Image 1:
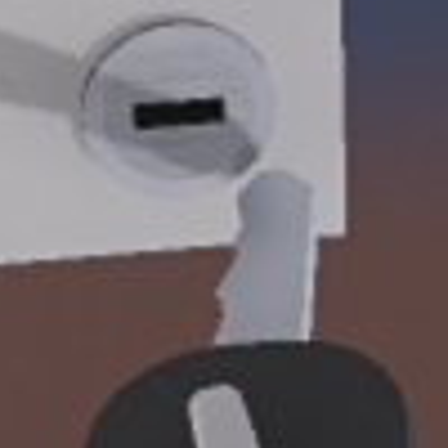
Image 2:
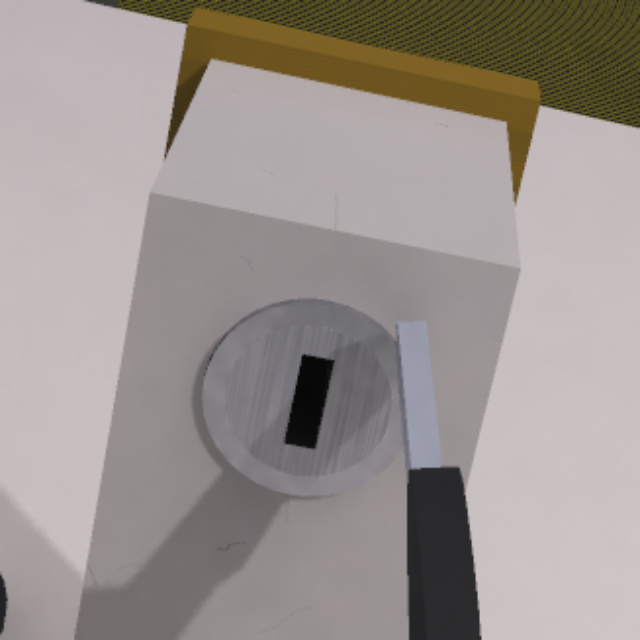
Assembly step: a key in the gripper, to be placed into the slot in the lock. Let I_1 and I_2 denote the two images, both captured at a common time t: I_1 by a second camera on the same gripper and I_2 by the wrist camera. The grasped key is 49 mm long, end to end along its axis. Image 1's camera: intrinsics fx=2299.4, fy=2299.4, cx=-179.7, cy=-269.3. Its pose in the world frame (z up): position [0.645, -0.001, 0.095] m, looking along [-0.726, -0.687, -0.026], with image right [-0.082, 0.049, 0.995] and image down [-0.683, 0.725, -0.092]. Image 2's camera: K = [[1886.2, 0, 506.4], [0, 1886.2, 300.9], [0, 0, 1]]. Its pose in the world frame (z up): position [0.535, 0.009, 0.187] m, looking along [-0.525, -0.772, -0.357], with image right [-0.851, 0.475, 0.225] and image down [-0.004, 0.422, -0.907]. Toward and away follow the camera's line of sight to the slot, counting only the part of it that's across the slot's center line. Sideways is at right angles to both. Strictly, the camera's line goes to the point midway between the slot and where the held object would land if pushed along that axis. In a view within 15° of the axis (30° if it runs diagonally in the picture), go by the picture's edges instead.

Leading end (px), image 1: (274, 179)
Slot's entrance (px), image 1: (179, 113)
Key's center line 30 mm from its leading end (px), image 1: (250, 414)
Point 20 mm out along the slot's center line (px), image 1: (215, 229)
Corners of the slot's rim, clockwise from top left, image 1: (132, 104), (224, 95), (225, 122), (133, 130)
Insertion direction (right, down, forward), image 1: [-0.01, -0.33, 0.94]
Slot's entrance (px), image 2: (308, 402)
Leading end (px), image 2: (409, 337)
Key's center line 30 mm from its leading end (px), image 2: (436, 606)
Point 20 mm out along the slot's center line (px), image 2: (290, 515)
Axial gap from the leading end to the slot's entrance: 1.4 mm
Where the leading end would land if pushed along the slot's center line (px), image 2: (410, 330)
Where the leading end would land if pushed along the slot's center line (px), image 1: (271, 172)
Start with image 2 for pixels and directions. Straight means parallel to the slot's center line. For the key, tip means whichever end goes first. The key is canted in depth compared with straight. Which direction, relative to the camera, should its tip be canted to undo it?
Away from the camera
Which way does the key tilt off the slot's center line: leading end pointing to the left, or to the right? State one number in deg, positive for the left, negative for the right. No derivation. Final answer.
6
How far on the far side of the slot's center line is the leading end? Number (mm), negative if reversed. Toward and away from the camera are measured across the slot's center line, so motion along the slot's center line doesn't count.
-7.5
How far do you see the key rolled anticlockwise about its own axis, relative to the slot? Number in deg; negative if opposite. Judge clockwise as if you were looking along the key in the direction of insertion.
12
